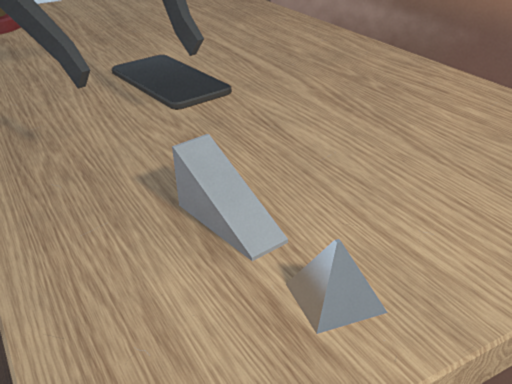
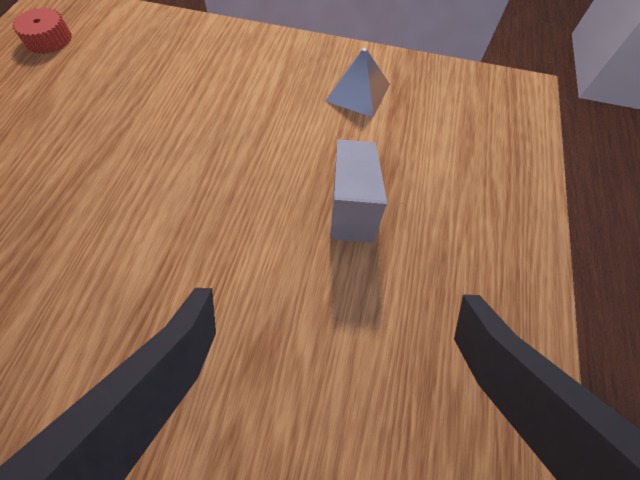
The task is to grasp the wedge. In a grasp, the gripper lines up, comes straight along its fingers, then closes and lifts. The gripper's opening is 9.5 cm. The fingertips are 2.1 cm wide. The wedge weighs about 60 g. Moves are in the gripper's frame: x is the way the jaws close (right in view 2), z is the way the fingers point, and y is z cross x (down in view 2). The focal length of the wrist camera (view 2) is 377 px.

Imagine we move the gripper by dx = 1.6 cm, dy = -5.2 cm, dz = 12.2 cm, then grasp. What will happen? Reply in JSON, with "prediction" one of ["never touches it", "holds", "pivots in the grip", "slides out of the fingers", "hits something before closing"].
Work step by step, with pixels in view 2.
Open fingertips: (282, 134) and (431, 139)
Their height above the table: 4.4 cm
Way in: clear.
Between the pads: nothing. They close 0.9 cm to the side of it.
Answer: {"prediction": "never touches it"}

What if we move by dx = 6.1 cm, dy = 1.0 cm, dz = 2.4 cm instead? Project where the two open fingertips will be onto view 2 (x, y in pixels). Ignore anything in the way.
(362, 303) and (567, 308)

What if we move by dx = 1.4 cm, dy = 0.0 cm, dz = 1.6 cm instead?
(257, 291) and (478, 296)

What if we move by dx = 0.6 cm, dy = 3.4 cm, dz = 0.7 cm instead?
(237, 368) and (452, 373)

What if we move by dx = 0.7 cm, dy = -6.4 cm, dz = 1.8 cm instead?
(232, 136) and (490, 144)
